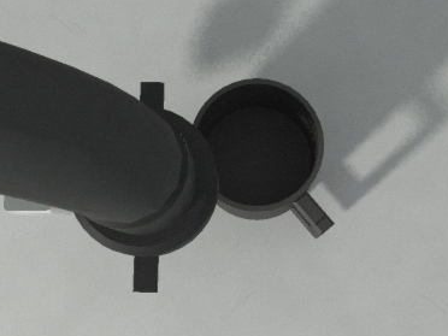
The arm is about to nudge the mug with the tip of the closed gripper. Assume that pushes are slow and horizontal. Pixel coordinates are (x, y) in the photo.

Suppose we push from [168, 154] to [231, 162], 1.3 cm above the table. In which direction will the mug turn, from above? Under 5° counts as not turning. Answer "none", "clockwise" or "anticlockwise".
none
